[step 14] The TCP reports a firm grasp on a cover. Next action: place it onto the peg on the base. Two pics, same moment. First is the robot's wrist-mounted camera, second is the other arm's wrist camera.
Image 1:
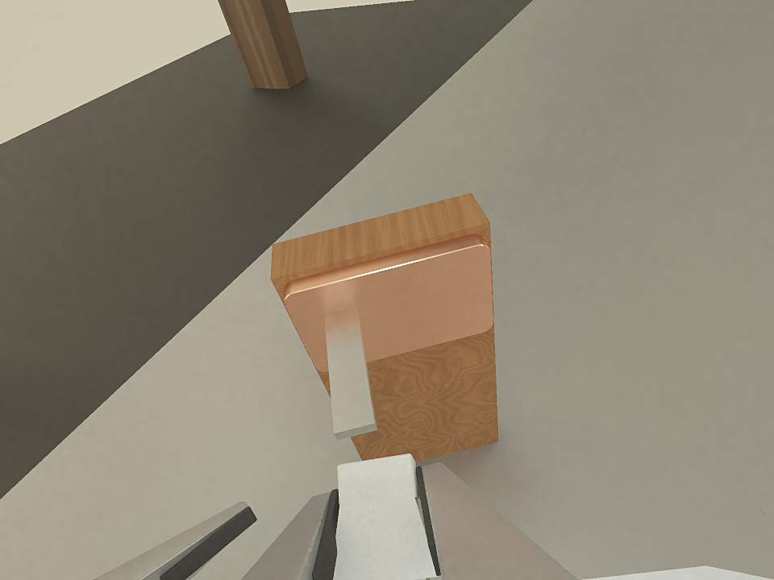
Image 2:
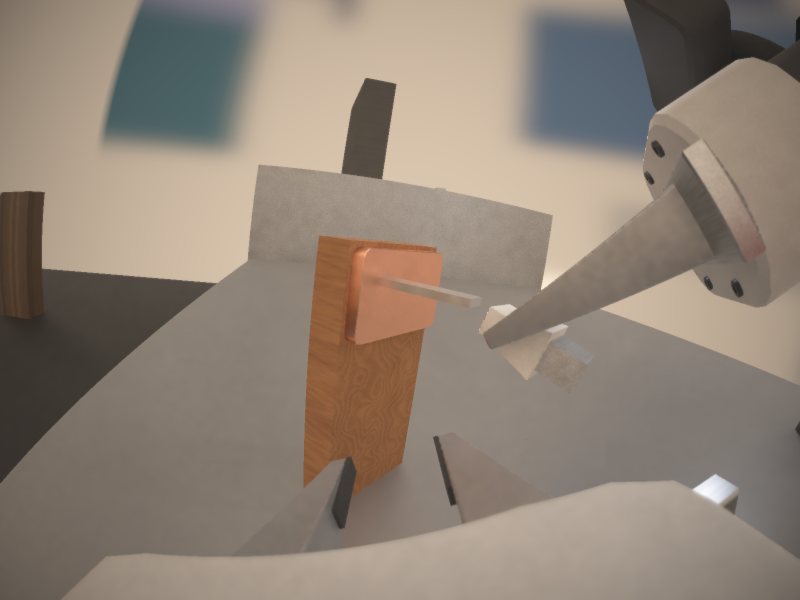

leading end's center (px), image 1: (377, 463)
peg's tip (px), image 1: (355, 431)
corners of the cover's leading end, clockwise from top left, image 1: (336, 464), (411, 452), (415, 461), (346, 472)
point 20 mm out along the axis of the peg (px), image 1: (367, 521)
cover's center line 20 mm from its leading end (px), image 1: (387, 565)
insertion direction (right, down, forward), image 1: [-0.16, -0.65, 0.74]
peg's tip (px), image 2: (475, 302)
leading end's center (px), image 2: (494, 317)
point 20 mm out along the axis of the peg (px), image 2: (530, 315)
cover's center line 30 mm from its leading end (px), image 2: (567, 363)
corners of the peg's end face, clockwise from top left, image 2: (470, 299), (481, 297), (480, 305), (469, 308)
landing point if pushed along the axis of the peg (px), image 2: (477, 313)
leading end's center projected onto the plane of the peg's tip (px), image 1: (373, 437)
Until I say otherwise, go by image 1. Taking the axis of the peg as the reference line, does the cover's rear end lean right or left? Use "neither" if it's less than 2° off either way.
left
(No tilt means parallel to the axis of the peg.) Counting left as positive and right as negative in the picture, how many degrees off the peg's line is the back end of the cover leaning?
2.8°
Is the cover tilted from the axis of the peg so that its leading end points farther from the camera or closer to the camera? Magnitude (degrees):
closer, 16.1°
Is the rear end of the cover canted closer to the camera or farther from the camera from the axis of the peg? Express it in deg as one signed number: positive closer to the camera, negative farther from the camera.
-16.1
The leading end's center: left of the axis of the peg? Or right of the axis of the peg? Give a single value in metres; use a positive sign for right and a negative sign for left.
0.0039
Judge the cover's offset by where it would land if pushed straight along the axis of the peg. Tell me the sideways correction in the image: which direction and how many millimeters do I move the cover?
Left, 3.9 mm
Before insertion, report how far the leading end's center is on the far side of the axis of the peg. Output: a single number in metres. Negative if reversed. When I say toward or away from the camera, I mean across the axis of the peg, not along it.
0.0036
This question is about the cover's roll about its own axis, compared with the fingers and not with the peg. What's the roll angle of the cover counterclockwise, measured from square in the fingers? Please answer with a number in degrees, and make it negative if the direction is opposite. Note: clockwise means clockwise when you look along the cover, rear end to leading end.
0.6
